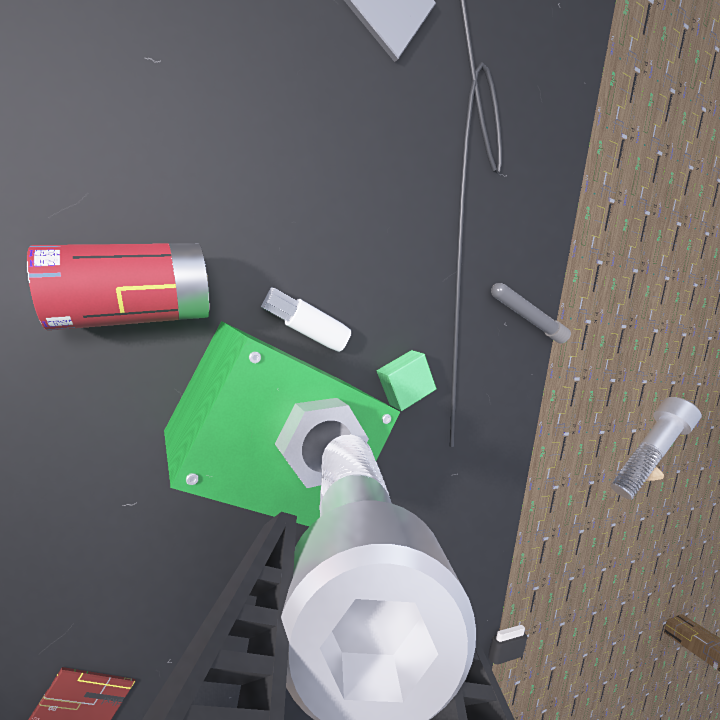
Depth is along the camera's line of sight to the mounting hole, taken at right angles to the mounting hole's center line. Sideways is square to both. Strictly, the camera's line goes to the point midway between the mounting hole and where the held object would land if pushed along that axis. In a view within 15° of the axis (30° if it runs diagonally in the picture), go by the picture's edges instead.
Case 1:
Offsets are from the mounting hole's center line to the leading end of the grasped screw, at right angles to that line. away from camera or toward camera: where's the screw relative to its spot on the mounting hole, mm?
away from camera, 6.0 mm
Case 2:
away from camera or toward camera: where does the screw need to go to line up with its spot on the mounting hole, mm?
toward camera, 6.0 mm
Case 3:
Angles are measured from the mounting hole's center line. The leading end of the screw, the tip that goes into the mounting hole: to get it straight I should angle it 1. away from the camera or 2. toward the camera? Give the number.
2
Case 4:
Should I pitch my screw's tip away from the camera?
No.
